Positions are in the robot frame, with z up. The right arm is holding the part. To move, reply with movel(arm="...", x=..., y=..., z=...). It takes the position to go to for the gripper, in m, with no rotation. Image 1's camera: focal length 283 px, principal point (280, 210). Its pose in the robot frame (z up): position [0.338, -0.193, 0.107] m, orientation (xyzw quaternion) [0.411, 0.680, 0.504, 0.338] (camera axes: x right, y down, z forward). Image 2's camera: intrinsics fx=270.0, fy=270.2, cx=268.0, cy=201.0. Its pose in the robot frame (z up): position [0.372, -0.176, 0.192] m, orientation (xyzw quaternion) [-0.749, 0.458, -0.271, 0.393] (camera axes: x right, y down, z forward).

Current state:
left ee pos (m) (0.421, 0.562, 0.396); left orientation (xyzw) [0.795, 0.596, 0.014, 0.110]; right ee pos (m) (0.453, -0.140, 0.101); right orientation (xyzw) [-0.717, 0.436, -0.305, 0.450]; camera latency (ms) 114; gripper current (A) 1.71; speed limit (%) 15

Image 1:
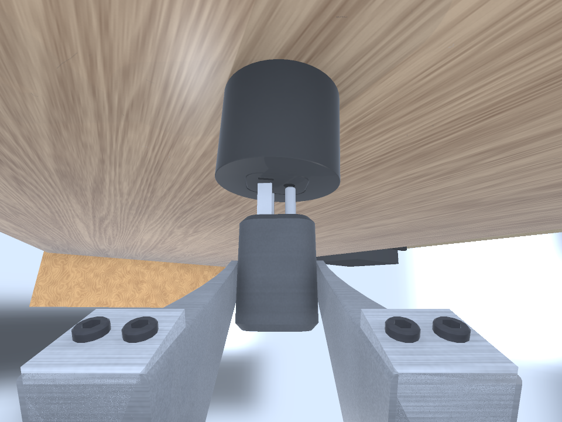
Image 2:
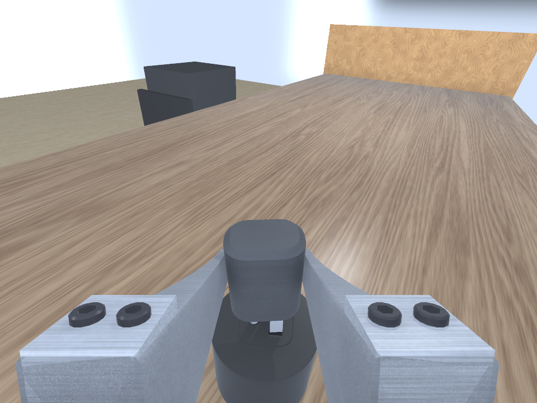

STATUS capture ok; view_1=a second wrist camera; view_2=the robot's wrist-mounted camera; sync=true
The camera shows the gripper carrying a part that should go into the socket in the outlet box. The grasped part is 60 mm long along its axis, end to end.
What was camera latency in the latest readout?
114 ms
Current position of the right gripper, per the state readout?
(0.453, -0.140, 0.101)
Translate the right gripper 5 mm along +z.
movel(arm="right", x=0.453, y=-0.140, z=0.106)
